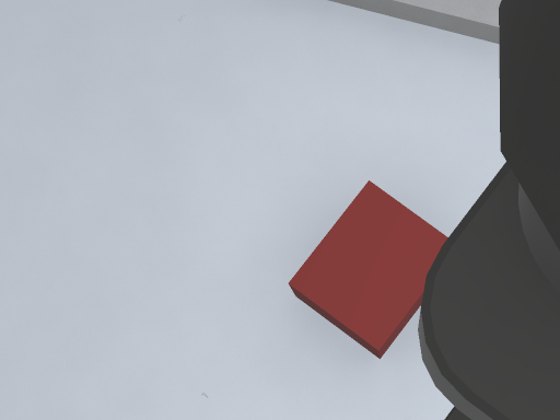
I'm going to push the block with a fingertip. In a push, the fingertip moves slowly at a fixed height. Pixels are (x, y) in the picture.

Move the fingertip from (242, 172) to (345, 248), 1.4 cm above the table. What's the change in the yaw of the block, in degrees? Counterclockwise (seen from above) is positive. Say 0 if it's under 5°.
0
